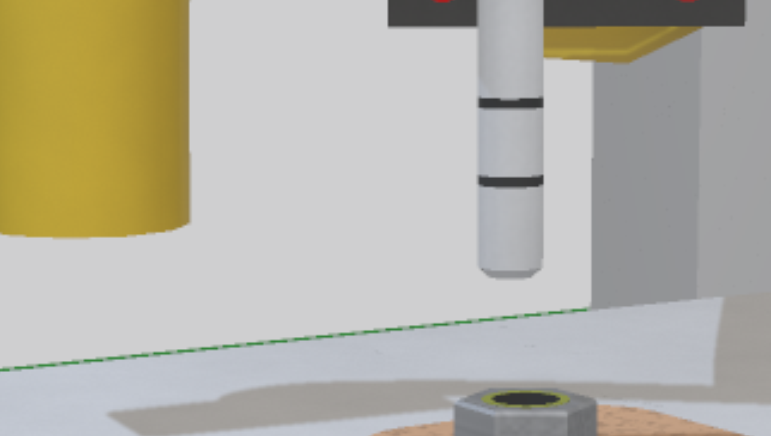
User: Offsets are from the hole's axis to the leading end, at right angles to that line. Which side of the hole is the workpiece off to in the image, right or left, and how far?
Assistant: Left, 2 mm
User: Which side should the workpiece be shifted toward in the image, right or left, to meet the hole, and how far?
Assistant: Right, 2 mm
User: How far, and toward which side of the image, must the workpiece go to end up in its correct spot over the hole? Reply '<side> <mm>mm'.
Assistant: right 2mm
